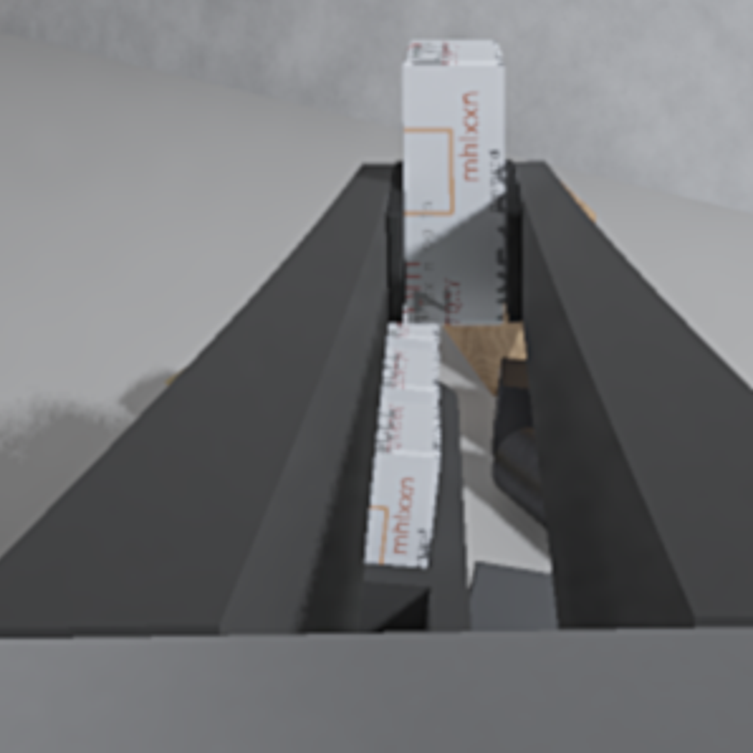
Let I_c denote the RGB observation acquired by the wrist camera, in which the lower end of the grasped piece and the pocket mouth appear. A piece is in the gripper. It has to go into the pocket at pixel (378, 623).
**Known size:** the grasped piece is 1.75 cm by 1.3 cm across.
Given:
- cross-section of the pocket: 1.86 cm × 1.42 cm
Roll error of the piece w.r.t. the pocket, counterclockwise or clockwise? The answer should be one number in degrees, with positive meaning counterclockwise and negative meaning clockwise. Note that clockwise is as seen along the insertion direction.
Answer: -1
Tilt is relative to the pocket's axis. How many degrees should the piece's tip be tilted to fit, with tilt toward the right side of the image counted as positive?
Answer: -7°
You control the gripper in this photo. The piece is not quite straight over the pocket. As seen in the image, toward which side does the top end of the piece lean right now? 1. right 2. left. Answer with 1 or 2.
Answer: 2
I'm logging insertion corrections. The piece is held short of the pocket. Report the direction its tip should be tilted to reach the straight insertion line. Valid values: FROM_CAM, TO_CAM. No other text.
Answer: TO_CAM
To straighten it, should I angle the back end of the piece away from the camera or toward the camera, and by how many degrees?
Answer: Away from the camera, 5 degrees
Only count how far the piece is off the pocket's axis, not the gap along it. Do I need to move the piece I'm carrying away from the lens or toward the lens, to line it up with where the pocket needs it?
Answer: I need to move it toward the lens.
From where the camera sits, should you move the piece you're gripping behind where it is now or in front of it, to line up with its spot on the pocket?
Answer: In front
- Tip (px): (455, 300)
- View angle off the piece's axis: 67°
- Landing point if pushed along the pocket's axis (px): (424, 571)
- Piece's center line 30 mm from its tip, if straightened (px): (478, 94)
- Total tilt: 8°
